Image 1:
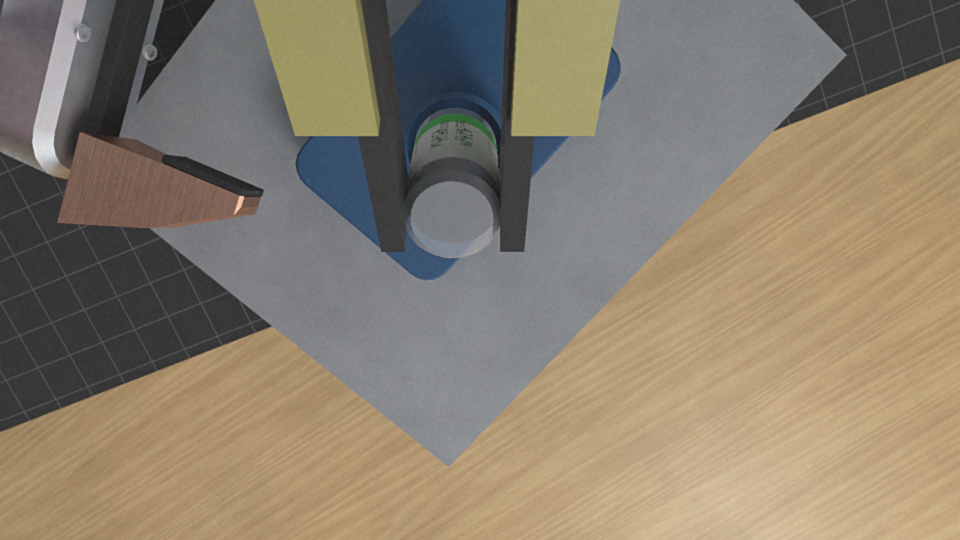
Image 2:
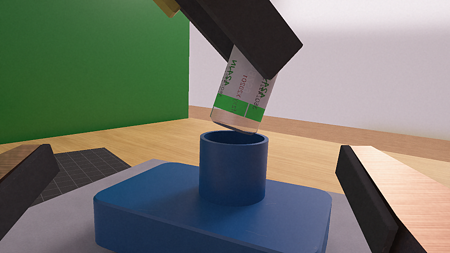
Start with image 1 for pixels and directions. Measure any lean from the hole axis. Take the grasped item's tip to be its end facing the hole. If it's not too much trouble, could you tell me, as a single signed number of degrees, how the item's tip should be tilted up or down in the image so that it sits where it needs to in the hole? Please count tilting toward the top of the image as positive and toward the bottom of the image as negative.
-18.0°
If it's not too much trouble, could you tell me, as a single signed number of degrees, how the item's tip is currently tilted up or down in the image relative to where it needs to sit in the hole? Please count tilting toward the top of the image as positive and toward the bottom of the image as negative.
+18.0°
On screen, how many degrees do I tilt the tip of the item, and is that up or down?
18.0°, down
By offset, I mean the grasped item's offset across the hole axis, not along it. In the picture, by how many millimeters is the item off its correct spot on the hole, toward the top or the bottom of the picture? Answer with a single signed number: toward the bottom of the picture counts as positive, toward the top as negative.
-1.3 mm
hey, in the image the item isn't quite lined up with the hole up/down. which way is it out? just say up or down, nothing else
up
